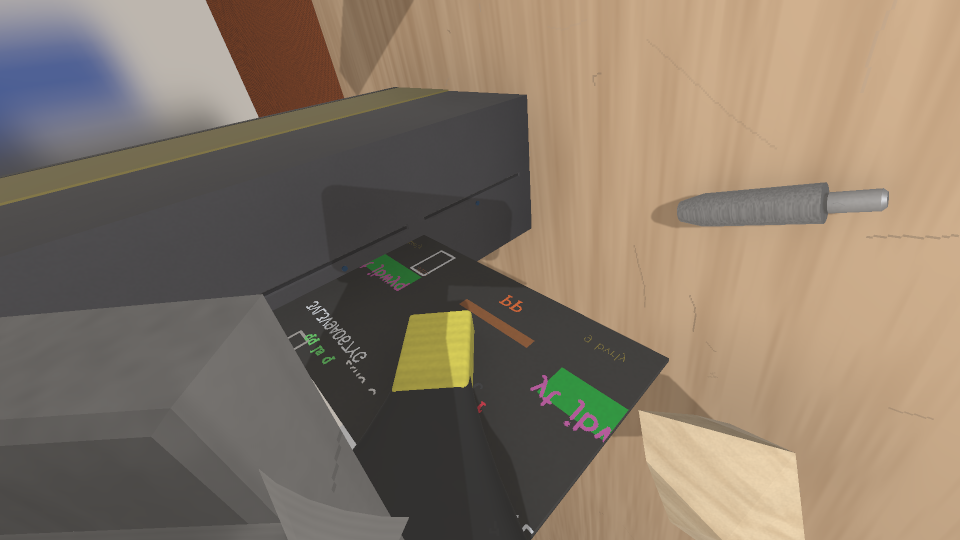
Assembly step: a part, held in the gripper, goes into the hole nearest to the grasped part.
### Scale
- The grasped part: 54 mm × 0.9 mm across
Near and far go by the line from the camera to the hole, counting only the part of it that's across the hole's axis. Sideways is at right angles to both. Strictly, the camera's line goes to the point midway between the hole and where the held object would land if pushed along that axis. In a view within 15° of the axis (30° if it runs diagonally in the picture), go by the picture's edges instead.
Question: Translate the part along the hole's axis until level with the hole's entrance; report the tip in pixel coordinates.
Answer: (340, 258)
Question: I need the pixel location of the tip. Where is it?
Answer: (355, 270)
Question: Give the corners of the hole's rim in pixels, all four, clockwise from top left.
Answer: (259, 295), (404, 226), (405, 229), (261, 298)
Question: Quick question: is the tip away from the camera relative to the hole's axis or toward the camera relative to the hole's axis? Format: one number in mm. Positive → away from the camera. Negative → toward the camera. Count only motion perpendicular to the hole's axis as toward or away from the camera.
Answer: -0.1
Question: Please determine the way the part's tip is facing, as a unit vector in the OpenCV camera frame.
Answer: [-0.68, -0.35, 0.65]
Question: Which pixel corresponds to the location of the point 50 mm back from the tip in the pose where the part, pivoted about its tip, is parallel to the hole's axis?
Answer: (454, 347)
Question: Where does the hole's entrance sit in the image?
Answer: (340, 258)
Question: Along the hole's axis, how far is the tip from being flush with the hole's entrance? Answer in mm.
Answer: 10.9 mm
